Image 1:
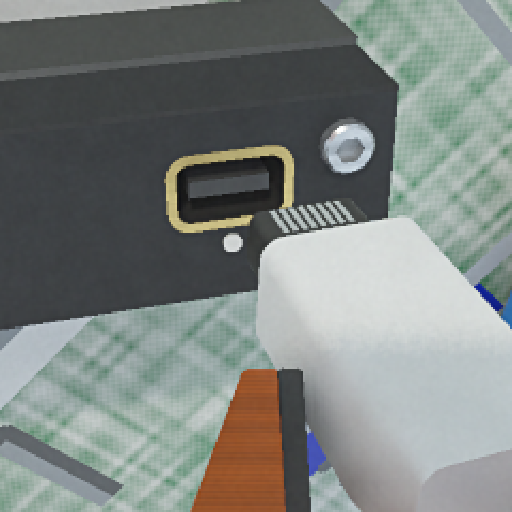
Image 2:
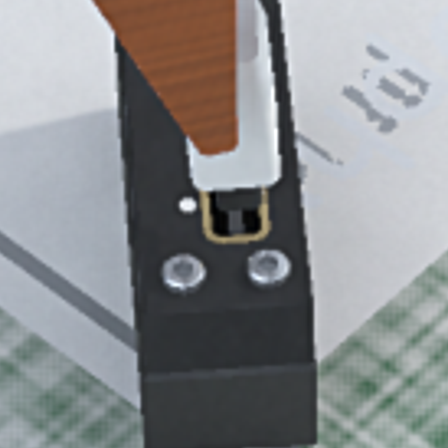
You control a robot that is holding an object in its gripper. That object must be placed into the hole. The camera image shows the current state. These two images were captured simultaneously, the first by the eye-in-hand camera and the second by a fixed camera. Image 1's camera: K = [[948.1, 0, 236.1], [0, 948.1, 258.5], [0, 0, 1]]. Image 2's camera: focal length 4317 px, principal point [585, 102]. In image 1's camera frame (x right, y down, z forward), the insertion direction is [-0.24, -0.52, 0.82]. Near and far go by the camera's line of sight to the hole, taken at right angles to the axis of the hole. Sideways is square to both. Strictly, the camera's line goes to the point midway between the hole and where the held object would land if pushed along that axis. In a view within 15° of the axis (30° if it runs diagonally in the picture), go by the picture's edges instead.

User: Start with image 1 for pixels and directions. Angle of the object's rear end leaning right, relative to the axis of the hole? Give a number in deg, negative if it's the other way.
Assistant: 4
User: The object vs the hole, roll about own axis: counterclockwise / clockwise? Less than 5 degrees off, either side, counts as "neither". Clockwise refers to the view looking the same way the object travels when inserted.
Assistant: neither
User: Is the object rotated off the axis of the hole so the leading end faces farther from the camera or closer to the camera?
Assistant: closer
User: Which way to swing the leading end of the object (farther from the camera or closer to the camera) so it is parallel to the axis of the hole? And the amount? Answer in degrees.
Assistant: 6 degrees farther
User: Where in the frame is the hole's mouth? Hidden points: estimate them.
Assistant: [231, 189]
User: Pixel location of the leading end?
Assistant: [299, 230]
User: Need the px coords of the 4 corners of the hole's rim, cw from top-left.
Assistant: [174, 166], [284, 153], [283, 210], [178, 225]
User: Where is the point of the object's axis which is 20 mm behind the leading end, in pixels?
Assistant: [401, 371]
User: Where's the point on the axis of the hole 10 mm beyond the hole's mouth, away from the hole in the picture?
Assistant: [256, 239]
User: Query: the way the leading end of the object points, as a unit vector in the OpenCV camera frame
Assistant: [-0.34, -0.56, 0.76]
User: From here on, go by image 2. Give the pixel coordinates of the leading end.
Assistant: [238, 177]
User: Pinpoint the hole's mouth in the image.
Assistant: [234, 203]
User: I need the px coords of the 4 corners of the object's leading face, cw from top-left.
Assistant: [214, 146], [259, 142], [263, 209], [217, 212]
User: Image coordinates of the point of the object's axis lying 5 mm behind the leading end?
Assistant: [235, 155]
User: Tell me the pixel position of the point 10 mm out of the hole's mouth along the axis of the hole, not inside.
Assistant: [233, 153]
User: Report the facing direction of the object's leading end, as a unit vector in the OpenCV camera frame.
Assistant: [0.00, 0.58, 0.82]
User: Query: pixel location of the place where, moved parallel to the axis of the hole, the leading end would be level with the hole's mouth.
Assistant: [239, 227]
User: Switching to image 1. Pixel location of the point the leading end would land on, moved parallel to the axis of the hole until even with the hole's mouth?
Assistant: [270, 181]
